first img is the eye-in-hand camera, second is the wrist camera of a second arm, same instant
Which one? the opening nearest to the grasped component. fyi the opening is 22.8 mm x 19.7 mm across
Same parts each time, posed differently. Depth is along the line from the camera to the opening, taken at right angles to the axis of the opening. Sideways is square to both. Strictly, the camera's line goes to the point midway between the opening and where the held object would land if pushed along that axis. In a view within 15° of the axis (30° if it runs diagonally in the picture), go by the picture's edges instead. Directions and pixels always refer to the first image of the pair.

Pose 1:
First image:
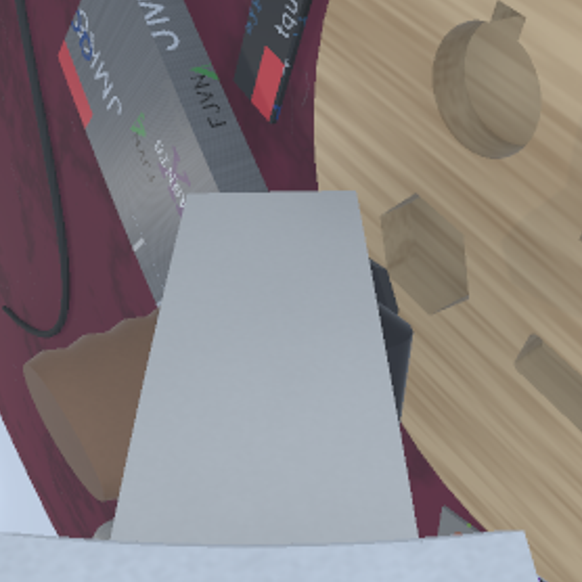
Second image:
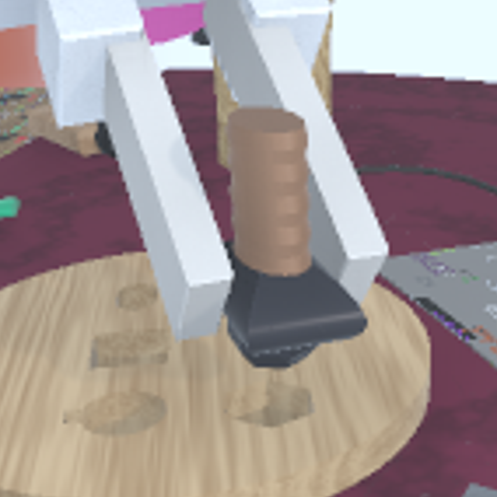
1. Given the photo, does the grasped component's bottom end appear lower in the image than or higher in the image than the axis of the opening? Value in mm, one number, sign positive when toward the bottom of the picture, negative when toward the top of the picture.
1
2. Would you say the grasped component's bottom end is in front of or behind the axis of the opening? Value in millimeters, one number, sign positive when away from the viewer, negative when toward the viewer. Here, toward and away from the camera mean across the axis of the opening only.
2
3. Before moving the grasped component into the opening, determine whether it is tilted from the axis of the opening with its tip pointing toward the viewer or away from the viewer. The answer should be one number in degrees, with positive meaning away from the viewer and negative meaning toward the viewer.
0
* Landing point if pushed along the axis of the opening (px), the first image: (420, 264)

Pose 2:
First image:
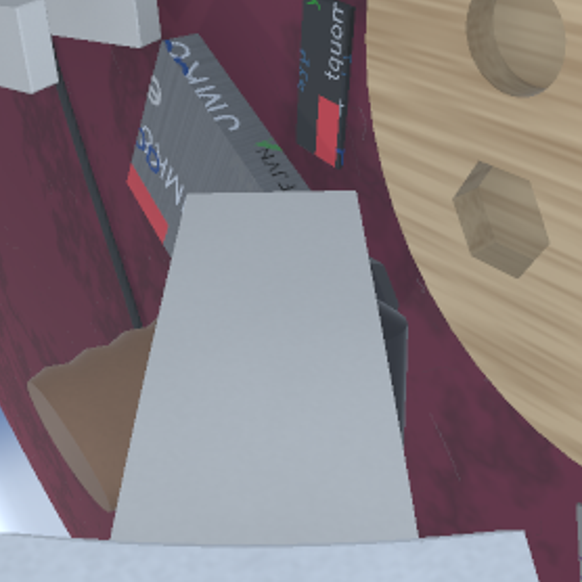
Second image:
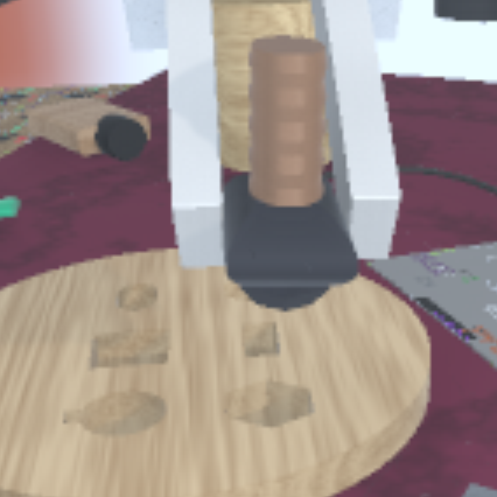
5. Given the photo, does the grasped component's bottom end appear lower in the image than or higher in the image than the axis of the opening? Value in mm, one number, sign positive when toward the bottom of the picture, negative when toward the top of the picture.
0
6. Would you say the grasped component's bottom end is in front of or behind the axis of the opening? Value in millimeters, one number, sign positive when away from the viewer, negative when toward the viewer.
6
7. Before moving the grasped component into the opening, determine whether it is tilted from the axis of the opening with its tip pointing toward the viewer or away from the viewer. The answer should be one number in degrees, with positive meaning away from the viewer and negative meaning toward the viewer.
-2
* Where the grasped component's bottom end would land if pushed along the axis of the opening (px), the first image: (479, 230)

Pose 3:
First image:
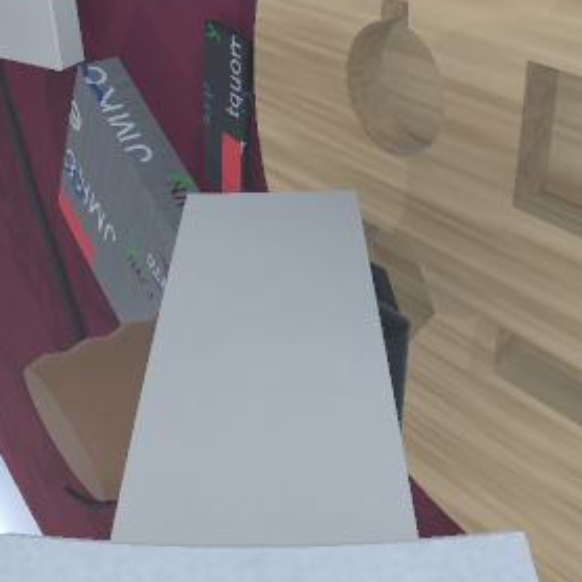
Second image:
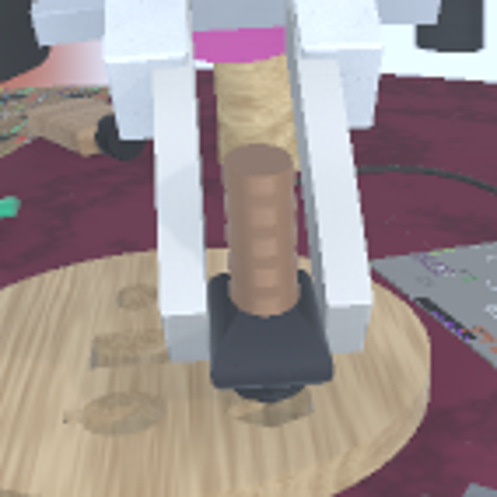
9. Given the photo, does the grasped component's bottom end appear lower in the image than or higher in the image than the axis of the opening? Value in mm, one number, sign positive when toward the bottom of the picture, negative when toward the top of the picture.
0
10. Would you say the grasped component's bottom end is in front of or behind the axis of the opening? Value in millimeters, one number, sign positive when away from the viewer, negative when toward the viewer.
0
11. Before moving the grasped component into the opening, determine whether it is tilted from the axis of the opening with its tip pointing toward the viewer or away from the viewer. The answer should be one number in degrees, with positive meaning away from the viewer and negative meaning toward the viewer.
0
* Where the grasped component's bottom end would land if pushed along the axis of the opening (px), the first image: (384, 283)

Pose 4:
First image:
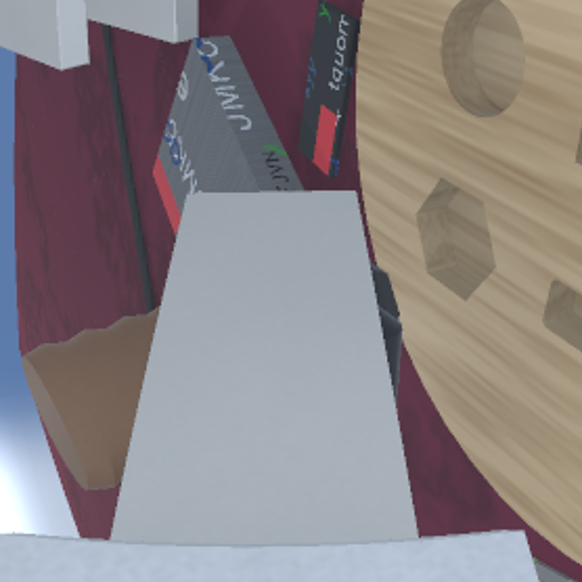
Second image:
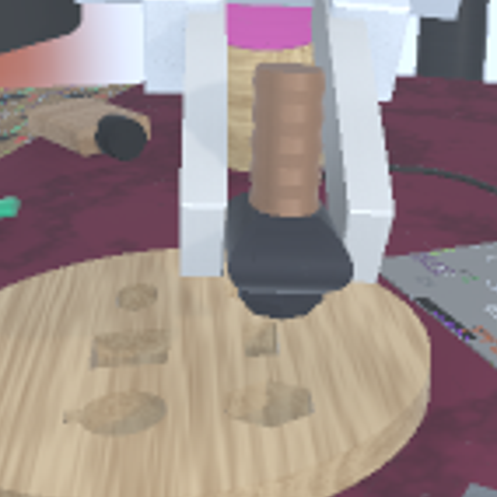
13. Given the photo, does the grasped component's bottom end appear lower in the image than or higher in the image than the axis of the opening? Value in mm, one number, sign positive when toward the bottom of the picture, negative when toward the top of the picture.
6
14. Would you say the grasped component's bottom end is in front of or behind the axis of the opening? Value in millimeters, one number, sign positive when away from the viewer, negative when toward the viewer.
-2
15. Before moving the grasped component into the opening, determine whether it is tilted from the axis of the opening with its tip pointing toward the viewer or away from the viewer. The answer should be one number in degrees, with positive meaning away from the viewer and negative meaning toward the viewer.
1
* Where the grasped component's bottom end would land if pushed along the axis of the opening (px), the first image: (469, 268)
